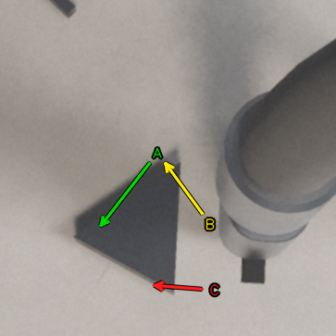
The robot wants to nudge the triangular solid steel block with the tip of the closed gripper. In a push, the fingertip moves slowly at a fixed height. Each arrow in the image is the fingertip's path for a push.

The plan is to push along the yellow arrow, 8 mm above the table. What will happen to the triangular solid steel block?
It slides, and turns counterclockwise by about 15° (seen from above).
